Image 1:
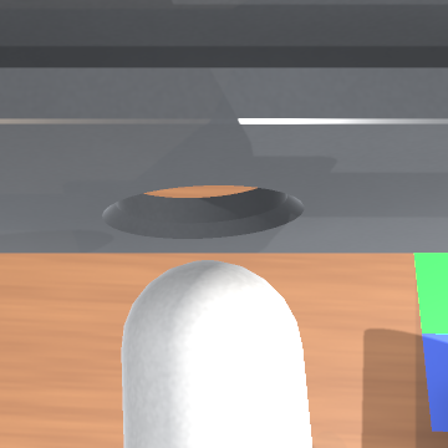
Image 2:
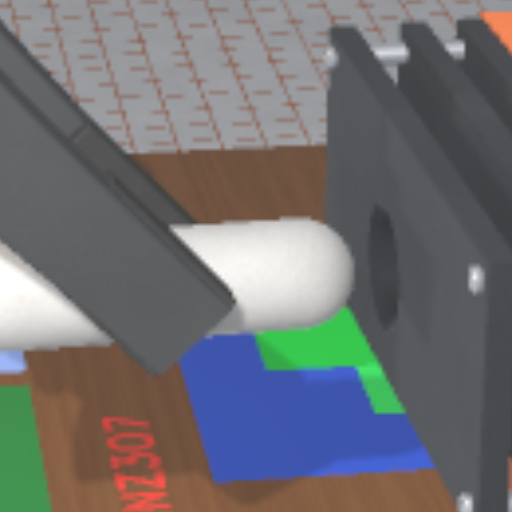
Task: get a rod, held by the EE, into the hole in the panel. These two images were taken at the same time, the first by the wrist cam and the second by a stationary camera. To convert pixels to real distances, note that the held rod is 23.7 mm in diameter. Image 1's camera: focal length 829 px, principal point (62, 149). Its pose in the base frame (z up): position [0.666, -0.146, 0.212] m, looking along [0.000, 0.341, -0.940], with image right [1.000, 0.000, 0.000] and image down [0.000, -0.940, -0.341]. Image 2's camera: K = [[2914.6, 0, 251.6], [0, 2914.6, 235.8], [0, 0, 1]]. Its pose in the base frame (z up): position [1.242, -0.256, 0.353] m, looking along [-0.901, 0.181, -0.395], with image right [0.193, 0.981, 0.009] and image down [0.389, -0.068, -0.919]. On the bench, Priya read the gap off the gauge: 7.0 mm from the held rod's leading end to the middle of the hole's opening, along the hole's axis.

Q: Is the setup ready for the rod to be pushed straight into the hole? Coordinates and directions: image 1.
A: Yes. It's lined up and straight, so guide it straight in.
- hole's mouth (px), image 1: (201, 215)
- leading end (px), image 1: (205, 263)
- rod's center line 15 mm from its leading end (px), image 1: (212, 376)
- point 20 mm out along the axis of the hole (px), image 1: (210, 361)
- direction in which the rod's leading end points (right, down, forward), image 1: [0.00, -0.94, 0.34]
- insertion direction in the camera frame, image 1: [0.00, -0.94, 0.34]
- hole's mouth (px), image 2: (383, 267)
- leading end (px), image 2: (352, 269)
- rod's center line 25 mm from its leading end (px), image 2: (237, 278)
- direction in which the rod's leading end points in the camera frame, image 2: [0.98, -0.07, 0.18]
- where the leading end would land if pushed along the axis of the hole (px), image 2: (383, 267)
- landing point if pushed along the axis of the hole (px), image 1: (202, 215)
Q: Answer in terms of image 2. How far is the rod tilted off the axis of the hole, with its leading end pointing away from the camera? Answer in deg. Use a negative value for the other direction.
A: 0
